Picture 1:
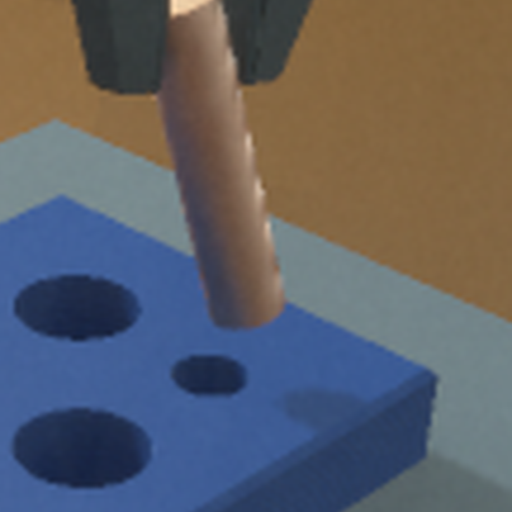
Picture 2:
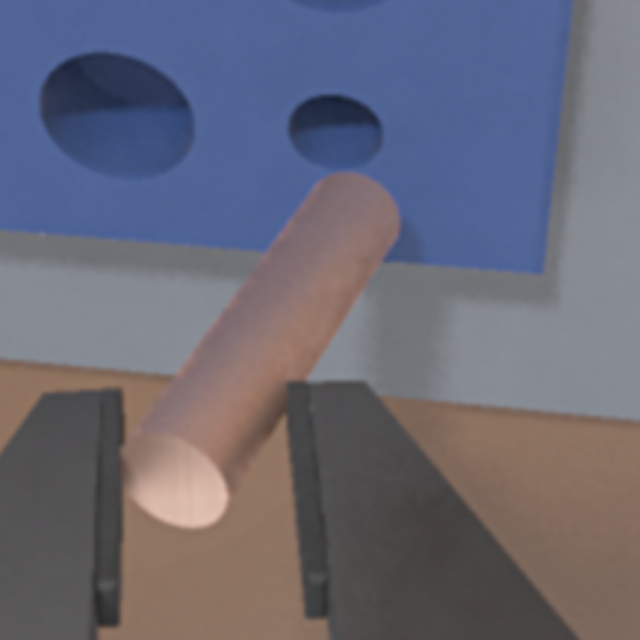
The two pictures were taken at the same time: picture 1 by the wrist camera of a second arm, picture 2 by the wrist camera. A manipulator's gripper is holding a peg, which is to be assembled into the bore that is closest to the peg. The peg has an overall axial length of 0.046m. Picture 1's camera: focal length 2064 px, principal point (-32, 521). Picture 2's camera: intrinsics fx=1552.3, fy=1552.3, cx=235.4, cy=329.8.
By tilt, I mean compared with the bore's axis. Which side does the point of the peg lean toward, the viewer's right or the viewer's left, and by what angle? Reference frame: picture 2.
The viewer's right, 14°

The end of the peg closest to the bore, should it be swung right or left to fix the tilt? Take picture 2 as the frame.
It should be swung left.

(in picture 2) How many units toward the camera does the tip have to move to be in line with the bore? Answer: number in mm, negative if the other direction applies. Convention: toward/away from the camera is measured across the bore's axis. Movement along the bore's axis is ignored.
2

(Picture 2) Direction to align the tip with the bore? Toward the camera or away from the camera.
toward

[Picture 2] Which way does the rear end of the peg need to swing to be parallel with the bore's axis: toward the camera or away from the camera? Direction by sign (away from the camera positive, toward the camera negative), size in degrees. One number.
8

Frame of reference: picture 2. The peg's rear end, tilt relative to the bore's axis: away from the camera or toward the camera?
toward

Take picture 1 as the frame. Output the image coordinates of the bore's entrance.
(210, 375)

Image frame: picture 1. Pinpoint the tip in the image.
(247, 307)

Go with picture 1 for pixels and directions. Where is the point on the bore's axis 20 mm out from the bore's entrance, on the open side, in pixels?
(221, 245)

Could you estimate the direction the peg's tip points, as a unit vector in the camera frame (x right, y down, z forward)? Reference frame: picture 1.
[0.27, 0.76, 0.59]

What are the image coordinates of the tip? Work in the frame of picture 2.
(353, 214)

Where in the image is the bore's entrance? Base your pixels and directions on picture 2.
(335, 132)

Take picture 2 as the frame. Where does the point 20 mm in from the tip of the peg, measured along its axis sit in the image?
(283, 316)

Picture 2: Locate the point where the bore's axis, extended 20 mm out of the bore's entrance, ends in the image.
(308, 256)

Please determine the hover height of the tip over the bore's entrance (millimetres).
10 mm

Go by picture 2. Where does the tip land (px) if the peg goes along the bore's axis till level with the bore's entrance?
(366, 153)

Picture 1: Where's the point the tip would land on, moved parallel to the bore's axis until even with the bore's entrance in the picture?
(241, 373)
